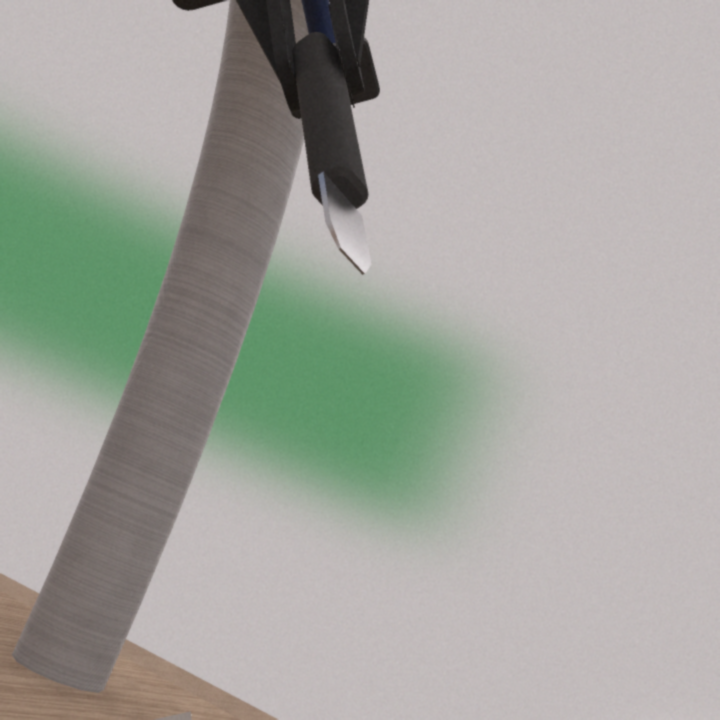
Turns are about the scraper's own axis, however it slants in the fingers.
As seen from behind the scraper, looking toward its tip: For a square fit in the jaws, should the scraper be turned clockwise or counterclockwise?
Counterclockwise
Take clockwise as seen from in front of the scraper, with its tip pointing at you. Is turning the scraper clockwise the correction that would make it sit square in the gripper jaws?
Yes
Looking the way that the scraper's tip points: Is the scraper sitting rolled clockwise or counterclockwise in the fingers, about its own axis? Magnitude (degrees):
Clockwise, 21 degrees
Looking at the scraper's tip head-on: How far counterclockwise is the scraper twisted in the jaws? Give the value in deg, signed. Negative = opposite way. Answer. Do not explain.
21
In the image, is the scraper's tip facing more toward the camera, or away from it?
Toward
